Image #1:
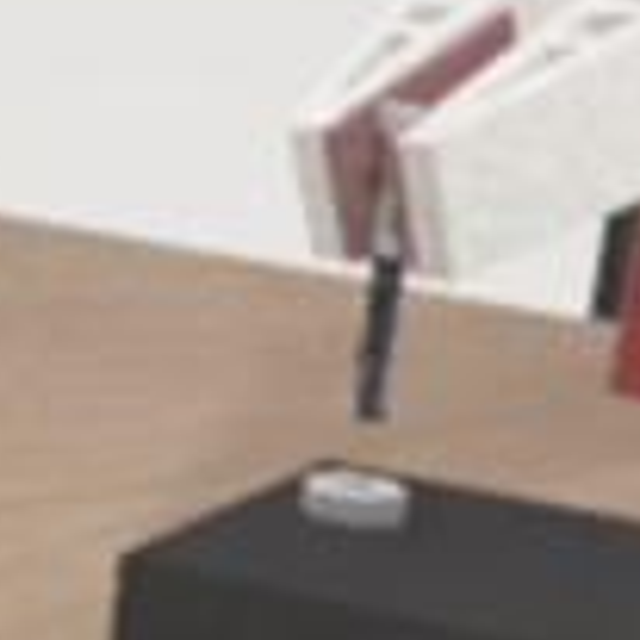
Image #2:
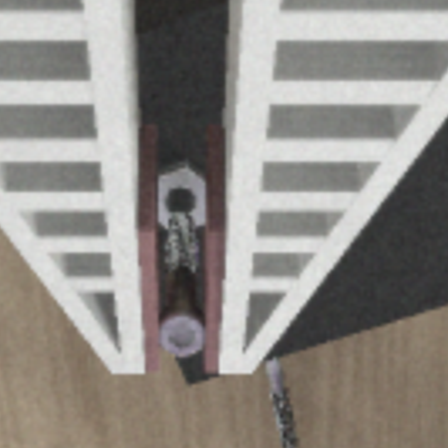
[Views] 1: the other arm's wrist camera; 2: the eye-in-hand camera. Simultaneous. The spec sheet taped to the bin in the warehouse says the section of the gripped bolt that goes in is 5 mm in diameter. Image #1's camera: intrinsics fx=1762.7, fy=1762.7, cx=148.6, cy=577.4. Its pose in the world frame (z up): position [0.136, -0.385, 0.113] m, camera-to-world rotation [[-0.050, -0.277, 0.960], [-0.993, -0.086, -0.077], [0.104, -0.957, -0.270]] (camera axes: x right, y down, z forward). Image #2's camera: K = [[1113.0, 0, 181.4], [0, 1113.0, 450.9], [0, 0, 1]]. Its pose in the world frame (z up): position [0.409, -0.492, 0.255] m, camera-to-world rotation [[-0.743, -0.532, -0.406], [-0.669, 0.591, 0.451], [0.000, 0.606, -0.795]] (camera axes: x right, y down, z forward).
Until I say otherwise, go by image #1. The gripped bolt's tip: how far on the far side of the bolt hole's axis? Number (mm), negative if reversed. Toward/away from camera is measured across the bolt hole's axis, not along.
-0.3
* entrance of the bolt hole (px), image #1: [356, 484]
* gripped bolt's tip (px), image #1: [365, 420]
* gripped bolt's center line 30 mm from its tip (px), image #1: [400, 174]
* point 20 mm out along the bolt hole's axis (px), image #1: [378, 325]
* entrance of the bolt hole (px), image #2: [180, 202]
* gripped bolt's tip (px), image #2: [181, 223]
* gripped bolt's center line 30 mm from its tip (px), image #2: [181, 309]
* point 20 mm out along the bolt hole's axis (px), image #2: [180, 253]
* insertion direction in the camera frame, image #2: [0.00, -0.61, 0.80]
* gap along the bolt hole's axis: 8.3 mm
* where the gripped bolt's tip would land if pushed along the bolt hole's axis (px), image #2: [181, 203]
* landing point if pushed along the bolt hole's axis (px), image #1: [356, 484]
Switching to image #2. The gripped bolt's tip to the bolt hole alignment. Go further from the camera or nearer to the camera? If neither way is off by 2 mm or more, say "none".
none
